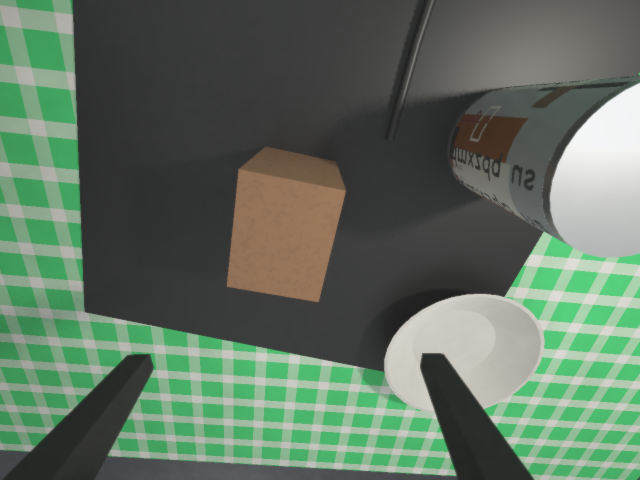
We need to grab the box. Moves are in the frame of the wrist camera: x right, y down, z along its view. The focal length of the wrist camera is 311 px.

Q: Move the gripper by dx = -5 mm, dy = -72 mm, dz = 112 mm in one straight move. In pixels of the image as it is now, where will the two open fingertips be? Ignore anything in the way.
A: [231, 194] and [361, 194]

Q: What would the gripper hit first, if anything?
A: Nothing
